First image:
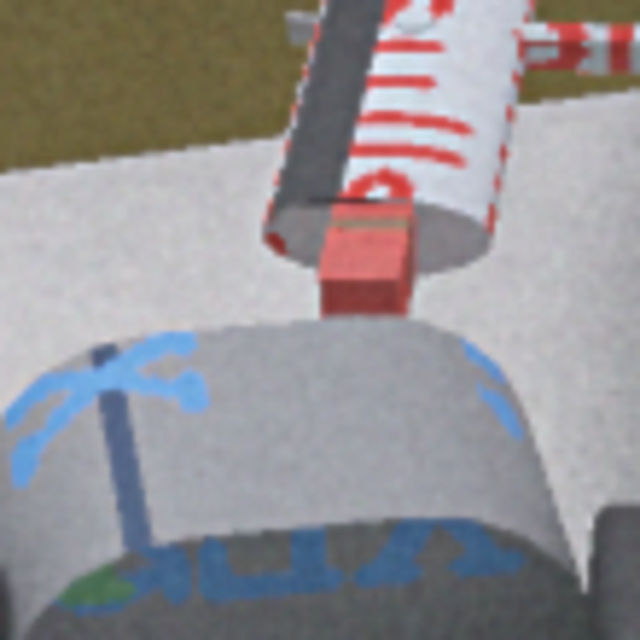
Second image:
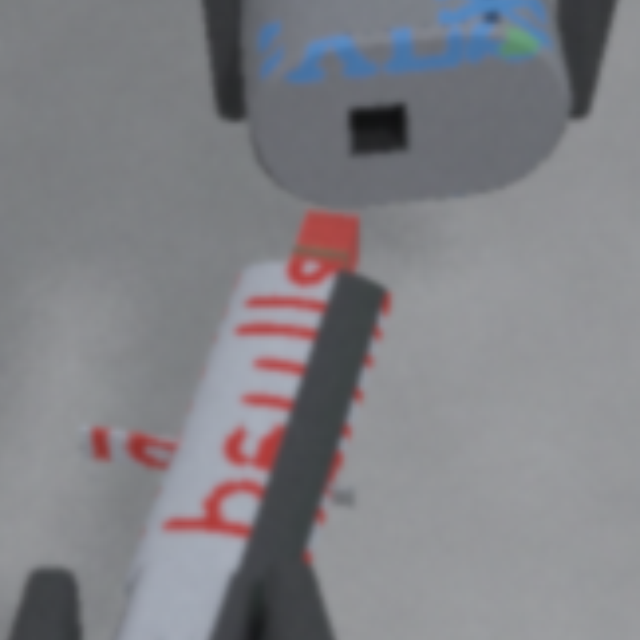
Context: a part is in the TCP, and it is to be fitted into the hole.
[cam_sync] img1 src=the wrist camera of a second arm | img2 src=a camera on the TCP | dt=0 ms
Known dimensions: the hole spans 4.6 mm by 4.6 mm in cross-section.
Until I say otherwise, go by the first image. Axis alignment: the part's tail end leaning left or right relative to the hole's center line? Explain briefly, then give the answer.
Tip at (359, 311)
20 mm back along its center line: (407, 100)
If it were straight, that would be at (302, 108)
The difference has a component of 103.4 px right
At about 18.52 px/mm, that's 103.4 / 18.52 = 5.6 mm
Its tail end leans asin(5.6 / 20) = 16° that way, so its tip points left
Final answer: Right

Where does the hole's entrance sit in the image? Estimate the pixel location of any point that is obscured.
(308, 468)

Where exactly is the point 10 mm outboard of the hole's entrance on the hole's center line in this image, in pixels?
(279, 349)

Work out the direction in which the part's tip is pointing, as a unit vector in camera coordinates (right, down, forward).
[-0.13, 0.66, -0.74]

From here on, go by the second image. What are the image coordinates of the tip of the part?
(334, 233)

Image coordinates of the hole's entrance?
(378, 129)

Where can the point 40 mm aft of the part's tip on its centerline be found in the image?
(203, 615)

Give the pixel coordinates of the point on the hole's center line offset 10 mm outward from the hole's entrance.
(388, 210)

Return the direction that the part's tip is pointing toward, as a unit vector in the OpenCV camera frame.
[0.23, -0.76, 0.60]

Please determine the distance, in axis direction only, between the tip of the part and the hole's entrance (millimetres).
12.3 mm

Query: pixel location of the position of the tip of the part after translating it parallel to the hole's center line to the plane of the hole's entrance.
(323, 132)

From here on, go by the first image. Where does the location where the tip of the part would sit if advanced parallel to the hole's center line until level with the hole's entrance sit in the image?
(400, 455)

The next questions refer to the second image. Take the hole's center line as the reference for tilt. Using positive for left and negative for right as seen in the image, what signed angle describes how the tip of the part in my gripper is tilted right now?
-16°

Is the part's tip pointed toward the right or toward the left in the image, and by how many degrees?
Toward the right, 16°

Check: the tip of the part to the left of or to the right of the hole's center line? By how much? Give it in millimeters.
Left, 4.4 mm

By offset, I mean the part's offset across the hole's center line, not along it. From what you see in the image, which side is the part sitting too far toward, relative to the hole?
The left
